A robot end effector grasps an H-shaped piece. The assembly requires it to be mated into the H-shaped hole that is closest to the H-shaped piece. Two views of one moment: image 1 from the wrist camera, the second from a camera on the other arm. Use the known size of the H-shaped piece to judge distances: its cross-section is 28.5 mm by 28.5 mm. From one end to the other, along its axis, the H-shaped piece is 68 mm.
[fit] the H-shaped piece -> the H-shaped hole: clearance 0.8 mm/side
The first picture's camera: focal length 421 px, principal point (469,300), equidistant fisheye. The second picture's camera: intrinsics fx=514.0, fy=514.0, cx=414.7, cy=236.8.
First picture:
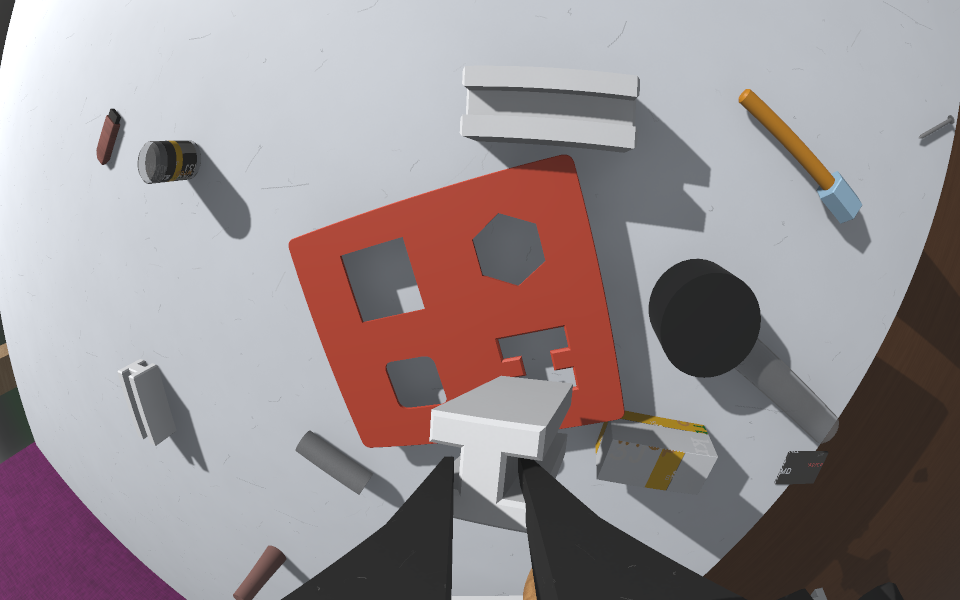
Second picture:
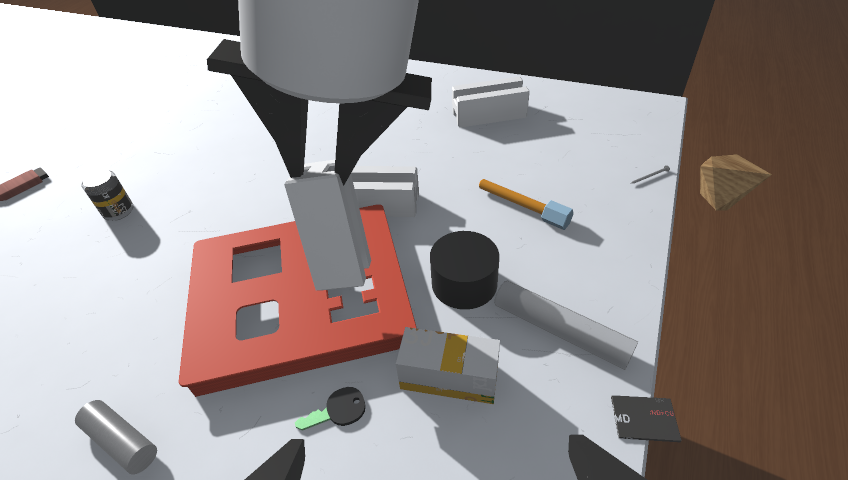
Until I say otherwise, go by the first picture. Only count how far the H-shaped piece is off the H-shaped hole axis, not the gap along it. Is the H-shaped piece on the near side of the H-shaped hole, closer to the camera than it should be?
No

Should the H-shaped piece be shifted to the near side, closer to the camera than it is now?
Yes

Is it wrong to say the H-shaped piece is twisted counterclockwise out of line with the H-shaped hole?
Yes

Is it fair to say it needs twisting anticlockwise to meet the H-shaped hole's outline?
Yes

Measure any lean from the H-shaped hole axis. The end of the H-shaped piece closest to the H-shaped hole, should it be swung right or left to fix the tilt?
It should be swung left.

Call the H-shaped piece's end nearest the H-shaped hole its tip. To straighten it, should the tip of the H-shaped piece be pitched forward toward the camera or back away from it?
The tip should be pitched forward toward the camera.

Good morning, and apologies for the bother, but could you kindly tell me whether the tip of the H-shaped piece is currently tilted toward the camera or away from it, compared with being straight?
Away

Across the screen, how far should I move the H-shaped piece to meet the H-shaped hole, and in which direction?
2.2 mm to the left
